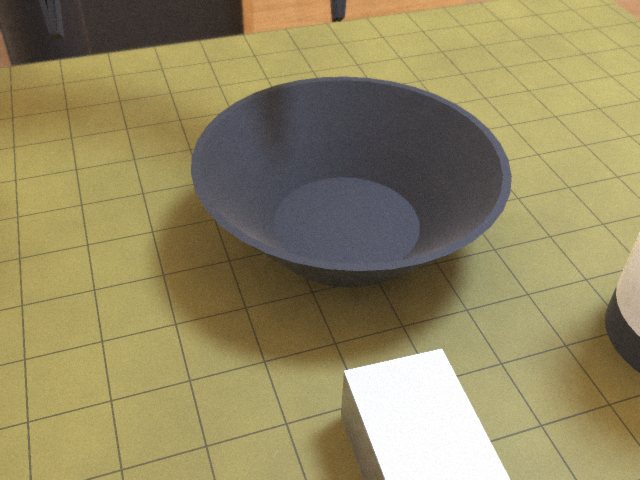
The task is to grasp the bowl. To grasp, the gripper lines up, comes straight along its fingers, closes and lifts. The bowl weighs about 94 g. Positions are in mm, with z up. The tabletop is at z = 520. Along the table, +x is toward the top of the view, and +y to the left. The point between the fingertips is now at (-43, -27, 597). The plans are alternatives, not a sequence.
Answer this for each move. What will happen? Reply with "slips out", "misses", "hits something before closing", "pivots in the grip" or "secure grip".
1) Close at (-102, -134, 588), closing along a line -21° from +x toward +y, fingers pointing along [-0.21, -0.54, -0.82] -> misses
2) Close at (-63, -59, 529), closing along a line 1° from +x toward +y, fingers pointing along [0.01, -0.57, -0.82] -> hits something before closing
